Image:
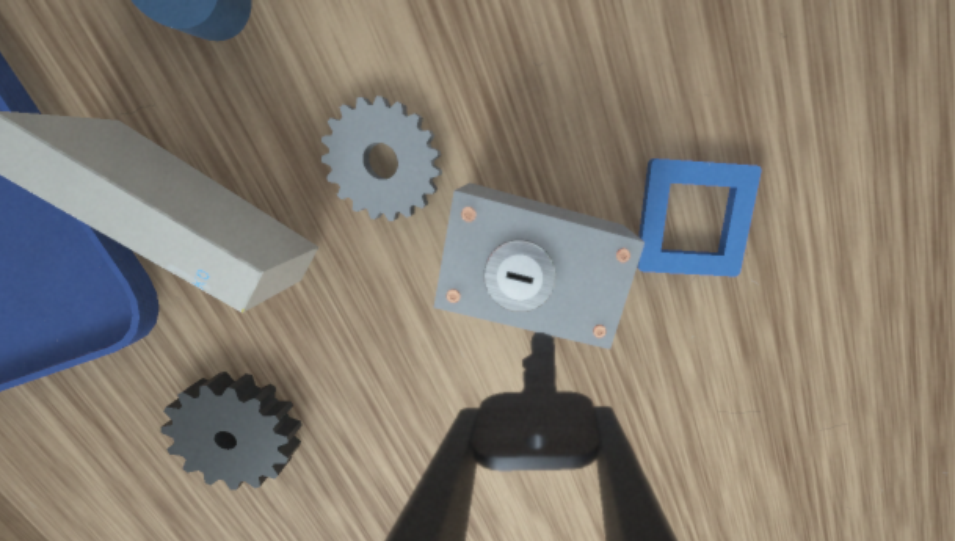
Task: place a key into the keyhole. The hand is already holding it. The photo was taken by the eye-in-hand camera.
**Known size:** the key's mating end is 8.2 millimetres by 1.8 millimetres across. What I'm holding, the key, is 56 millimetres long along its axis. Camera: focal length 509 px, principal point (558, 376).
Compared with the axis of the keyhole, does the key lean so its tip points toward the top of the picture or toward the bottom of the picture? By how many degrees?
4 degrees up
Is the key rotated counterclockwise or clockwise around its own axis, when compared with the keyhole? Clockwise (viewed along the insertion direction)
Counterclockwise
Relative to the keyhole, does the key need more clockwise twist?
Yes.
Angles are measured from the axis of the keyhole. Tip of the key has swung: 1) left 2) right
2
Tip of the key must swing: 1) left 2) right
1
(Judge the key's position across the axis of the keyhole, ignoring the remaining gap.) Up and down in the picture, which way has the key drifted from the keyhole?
Down
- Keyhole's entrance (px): (519, 277)
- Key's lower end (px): (539, 335)
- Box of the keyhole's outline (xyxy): [505, 271, 534, 284]
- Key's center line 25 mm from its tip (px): (537, 379)
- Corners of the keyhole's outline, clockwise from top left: (507, 271), (534, 277), (532, 284), (505, 277)
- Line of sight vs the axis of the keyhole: 13 degrees
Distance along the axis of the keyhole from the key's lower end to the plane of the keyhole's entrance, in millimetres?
Hard to tell from nearly end-on: probably 15 to 32 mm. A look from the side would help.
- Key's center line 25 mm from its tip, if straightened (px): (540, 372)
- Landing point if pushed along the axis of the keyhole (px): (538, 308)
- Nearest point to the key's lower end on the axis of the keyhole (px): (517, 300)
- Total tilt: 4 degrees
